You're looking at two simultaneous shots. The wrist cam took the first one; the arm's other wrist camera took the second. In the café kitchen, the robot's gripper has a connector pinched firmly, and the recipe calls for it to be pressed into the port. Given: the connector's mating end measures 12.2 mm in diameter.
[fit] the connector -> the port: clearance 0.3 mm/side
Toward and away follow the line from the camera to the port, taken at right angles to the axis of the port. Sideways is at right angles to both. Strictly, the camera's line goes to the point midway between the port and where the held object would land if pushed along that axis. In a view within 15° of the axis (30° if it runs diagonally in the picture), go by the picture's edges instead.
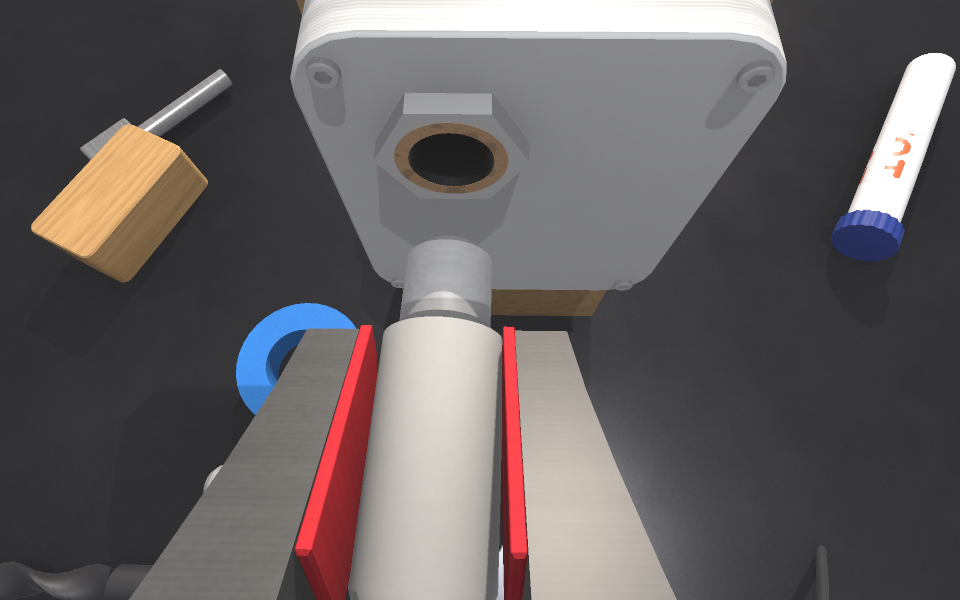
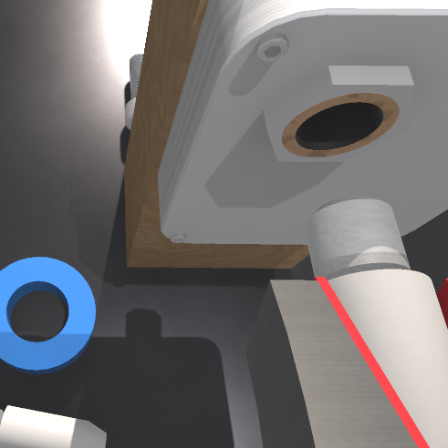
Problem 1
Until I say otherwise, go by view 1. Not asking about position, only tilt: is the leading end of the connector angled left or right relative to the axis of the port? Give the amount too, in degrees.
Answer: Right, 2 deg
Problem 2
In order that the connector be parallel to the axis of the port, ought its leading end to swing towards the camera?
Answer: Yes
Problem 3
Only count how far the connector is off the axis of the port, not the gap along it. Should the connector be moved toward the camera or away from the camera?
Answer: toward the camera
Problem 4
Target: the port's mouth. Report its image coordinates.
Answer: (451, 161)
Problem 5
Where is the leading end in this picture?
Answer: (450, 252)
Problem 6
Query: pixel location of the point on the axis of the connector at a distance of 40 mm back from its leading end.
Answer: (425, 562)
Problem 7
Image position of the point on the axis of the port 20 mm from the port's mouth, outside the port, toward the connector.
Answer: (446, 285)
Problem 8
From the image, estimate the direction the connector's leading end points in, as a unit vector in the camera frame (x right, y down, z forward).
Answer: [0.04, -0.89, 0.46]
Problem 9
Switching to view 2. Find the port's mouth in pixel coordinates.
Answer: (337, 128)
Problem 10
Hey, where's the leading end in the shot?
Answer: (344, 210)
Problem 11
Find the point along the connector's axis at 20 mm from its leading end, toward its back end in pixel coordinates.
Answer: (375, 332)
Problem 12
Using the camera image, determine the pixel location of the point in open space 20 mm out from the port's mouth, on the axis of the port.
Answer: (363, 241)
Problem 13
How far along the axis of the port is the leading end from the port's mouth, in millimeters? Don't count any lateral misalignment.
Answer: 13.3 mm
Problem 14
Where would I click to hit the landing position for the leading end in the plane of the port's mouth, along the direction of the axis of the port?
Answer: (329, 139)
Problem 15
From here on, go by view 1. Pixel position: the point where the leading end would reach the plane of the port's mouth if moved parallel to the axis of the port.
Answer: (453, 174)
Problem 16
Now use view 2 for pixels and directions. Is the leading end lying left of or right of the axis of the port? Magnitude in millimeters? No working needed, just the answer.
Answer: Left, 1.6 mm
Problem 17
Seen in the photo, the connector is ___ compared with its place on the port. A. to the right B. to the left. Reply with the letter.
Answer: B
